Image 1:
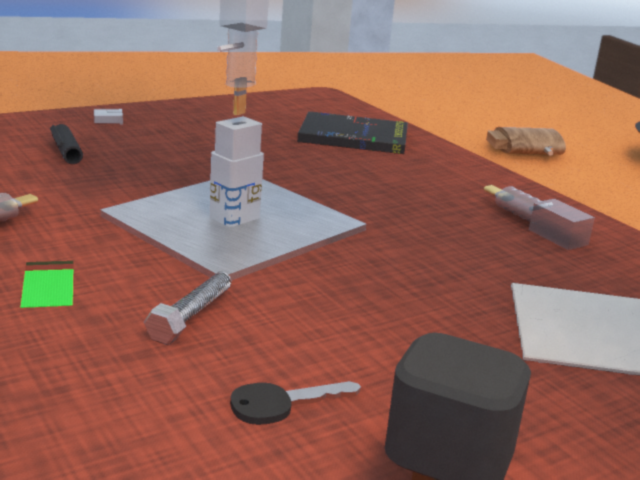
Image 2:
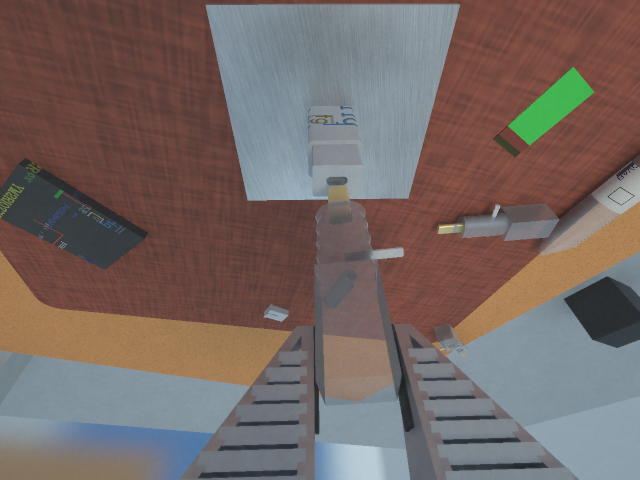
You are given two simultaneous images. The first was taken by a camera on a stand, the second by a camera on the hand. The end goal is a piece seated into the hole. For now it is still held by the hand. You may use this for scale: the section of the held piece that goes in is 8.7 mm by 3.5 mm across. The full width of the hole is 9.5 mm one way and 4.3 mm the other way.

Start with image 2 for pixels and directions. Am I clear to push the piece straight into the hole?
No. Roll the piece 8° clockwise, as seen from its tail end. Then push it straight in.
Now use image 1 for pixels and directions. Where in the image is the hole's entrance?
(238, 122)
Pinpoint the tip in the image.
(239, 113)
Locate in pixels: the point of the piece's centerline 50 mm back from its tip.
(243, 23)
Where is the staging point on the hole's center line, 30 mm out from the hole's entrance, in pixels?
(241, 70)
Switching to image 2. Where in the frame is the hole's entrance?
(336, 181)
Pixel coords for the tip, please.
(337, 189)
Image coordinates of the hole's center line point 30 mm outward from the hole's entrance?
(342, 228)
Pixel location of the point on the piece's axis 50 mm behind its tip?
(348, 285)
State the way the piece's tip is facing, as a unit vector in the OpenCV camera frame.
[-0.02, -0.71, 0.70]
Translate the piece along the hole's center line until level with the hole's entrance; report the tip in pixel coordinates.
(336, 181)
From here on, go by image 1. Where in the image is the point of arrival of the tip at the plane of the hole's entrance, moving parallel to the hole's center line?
(238, 122)
